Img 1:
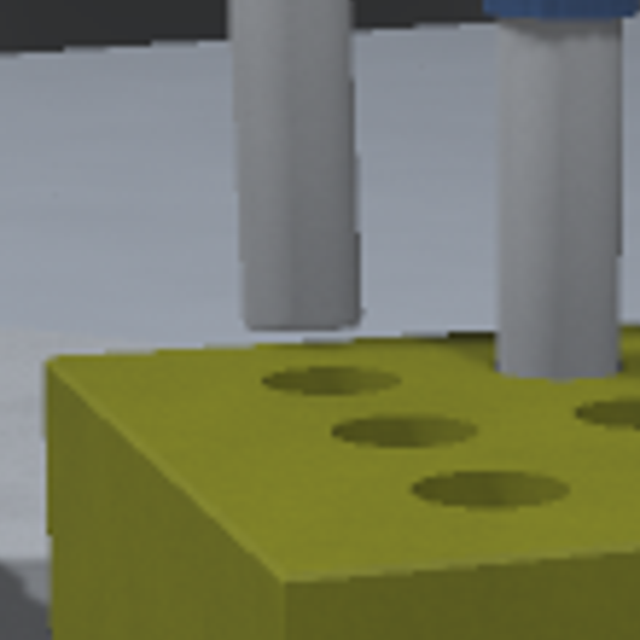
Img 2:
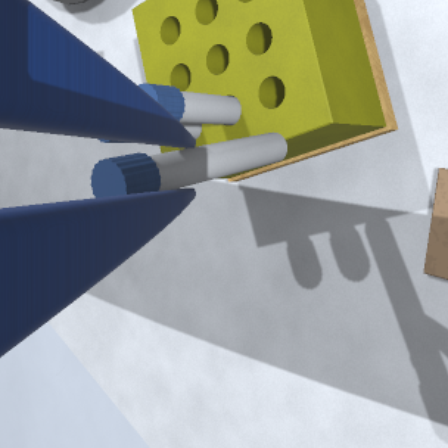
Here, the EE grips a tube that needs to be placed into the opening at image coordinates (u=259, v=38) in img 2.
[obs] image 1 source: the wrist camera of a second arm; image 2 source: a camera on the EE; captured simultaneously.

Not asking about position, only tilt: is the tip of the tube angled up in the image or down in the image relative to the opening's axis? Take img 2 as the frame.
Up

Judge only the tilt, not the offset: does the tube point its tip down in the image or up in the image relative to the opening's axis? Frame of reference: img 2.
Up

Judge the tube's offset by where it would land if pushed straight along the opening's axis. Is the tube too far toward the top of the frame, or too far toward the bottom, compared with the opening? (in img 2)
Too far toward the bottom

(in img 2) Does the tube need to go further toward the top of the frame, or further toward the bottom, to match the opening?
Further toward the top

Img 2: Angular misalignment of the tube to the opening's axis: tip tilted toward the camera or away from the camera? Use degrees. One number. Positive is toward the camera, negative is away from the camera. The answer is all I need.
-3

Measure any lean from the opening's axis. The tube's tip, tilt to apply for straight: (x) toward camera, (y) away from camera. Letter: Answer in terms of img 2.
x

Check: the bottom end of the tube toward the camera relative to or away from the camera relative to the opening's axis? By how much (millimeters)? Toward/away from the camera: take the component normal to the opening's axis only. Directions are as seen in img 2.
14.9 mm toward

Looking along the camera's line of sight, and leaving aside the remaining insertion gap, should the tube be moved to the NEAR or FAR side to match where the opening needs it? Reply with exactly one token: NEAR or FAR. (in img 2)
FAR
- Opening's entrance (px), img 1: [405, 431]
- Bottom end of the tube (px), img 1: [303, 329]
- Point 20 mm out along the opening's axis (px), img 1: [404, 194]
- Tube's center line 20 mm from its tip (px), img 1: [294, 119]
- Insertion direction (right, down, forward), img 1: [-0.03, 0.97, 0.23]
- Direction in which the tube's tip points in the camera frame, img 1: [0.02, 0.99, 0.11]
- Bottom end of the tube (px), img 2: [275, 147]
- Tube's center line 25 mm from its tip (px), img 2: [235, 156]
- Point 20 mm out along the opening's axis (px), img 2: [225, 30]
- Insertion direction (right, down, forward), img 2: [0.62, -0.03, 0.78]
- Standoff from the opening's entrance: 0.8 mm
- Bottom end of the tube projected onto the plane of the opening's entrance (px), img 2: [277, 147]
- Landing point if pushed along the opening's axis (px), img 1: [303, 337]

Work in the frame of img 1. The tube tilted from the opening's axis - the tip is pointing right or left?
Right

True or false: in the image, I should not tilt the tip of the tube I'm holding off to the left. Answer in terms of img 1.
False
